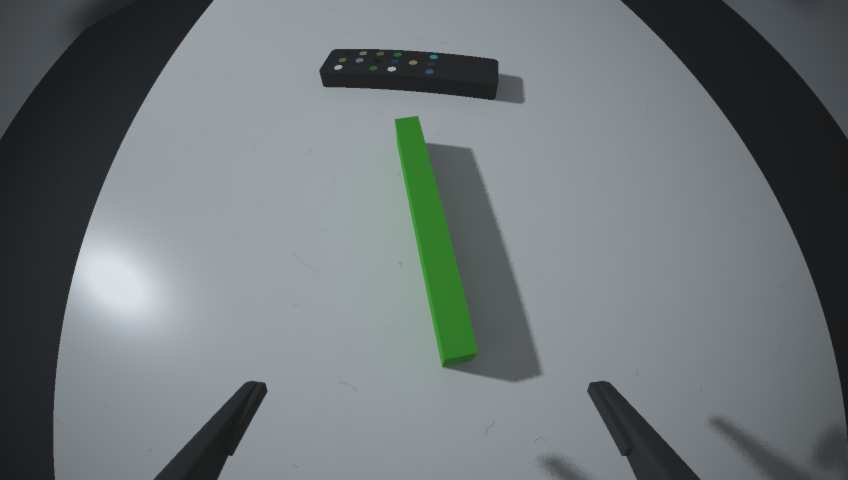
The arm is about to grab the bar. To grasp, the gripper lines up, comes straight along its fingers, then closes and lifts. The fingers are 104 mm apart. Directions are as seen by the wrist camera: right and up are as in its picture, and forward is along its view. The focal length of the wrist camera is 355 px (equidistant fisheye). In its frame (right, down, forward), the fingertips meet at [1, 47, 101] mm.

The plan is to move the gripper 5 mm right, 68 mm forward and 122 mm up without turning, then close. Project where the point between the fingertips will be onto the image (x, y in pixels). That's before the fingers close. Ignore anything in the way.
[435, 92]

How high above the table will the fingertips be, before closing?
76 mm

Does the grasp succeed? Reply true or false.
false
